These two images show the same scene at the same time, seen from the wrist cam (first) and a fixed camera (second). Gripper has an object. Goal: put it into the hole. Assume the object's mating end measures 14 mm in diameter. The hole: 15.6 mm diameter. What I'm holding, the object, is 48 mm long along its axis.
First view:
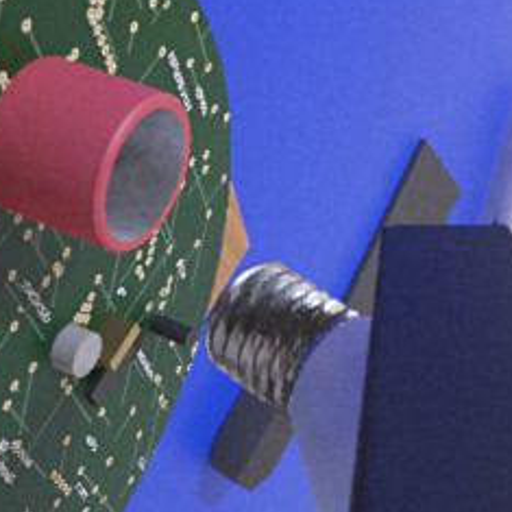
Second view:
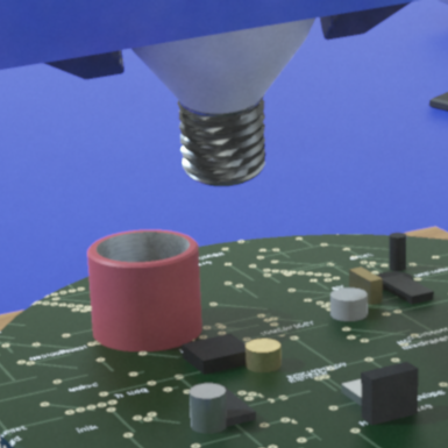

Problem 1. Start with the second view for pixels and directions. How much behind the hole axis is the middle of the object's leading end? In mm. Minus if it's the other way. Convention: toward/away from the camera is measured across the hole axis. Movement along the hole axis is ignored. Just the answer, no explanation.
0.5
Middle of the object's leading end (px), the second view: [224, 165]
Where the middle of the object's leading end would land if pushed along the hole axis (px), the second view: [227, 241]
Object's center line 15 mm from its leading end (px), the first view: [342, 379]
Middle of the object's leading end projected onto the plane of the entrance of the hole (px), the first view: [148, 273]
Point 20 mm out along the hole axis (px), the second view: [136, 129]
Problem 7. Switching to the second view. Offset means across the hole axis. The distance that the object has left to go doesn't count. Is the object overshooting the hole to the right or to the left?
right
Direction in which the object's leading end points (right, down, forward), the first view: [-0.73, -0.43, 0.53]
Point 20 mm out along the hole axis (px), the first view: [307, 234]
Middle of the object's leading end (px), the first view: [245, 312]
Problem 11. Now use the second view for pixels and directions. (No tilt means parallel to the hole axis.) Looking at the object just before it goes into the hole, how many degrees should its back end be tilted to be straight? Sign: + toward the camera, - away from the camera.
-16.9°
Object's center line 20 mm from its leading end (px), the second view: [218, 56]
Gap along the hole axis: 13.2 mm
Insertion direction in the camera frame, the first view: [-0.89, -0.32, 0.31]
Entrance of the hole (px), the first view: [147, 175]
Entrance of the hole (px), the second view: [142, 246]
